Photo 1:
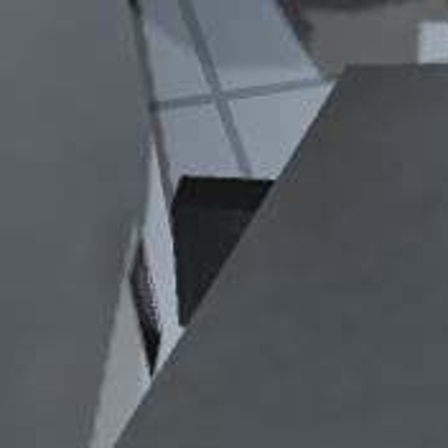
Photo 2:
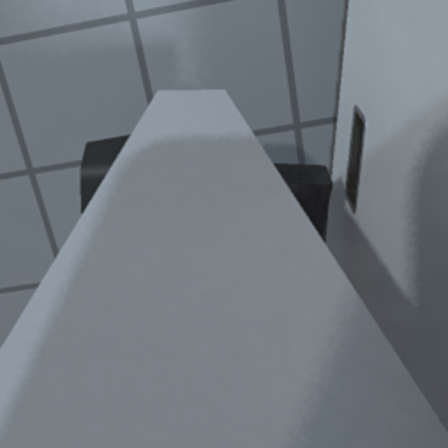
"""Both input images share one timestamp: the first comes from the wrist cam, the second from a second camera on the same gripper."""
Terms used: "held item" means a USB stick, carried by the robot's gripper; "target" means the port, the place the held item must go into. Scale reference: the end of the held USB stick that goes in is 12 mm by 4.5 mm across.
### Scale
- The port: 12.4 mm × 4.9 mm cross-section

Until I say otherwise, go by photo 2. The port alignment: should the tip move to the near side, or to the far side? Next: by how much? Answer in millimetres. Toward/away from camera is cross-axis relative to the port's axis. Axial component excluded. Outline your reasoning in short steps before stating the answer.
Photo 2: tip at [323, 209], port at [355, 159]
Photo 1: tip at [178, 252], port at [145, 309]
Let g be the gap along the axis, d the offset away from photo 2's camera, and s the offset downward in photo 2
s ≈ 6.8 mm
In photo 2 it looks 4.3 mm out along the axis: 0.97 g + 0.25 d - 0.01 s = 4.3
In photo 1 it looks -4.5 mm across the axis (down is positive): -0.97 d - 0.26 s = -4.5
Solving: g = 3.8 mm, d = 2.8 mm
=> 2.8 mm to the near side

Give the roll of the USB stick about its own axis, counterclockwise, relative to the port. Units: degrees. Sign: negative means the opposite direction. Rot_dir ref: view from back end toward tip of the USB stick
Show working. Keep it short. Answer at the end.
Across its tip, its midline runs from [316, 242] to [330, 173]
Matched to the port, that would run from [317, 246] to [329, 170]
So it's rolled about 9° clockwise
=> -9

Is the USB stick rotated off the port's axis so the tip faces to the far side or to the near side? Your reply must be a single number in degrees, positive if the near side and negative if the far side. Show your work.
Tip at [323, 209]
30 mm back along its center line: [105, 200]
If it were straight, that would be at [106, 209]
The difference has a component of 0.9 px to the near side
At about 0.92 px/mm, that's 0.9 / 0.92 = 1.0 mm
Its back end leans asin(1.0 / 30) = 2° that way, so its tip points to the far side
=> -2
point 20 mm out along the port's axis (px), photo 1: [386, 310]
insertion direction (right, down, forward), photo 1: [-1.00, 0.00, 0.03]
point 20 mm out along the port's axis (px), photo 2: [205, 159]
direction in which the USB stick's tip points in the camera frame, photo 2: [1.00, 0.04, 0.00]
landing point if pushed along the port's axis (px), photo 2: [350, 209]
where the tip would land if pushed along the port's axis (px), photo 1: [131, 252]
